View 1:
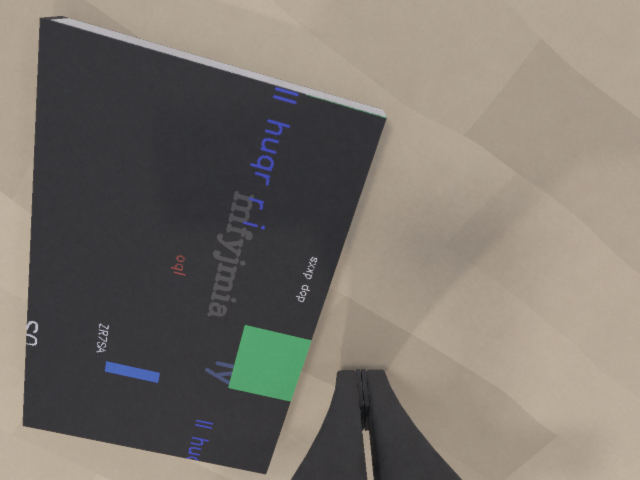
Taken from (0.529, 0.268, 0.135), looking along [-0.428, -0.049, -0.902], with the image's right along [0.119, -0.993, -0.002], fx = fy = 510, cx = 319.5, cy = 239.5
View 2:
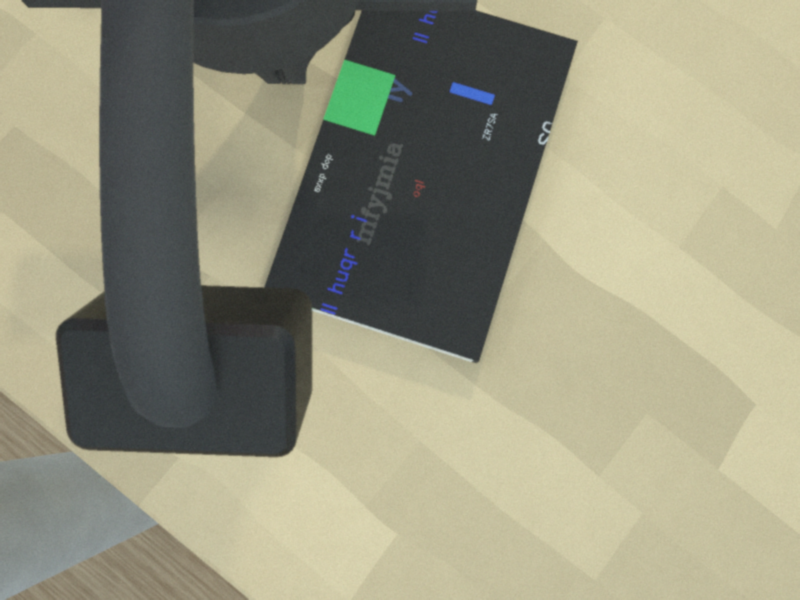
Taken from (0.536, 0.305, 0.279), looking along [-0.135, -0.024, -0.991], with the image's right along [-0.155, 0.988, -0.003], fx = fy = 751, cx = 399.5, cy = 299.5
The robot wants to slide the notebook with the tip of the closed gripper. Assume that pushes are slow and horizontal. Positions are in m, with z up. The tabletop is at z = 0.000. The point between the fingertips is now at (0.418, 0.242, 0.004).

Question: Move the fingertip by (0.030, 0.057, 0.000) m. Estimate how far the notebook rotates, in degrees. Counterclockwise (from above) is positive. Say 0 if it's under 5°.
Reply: 0

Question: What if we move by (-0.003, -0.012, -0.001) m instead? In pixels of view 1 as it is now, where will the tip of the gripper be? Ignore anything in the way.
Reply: (394, 391)
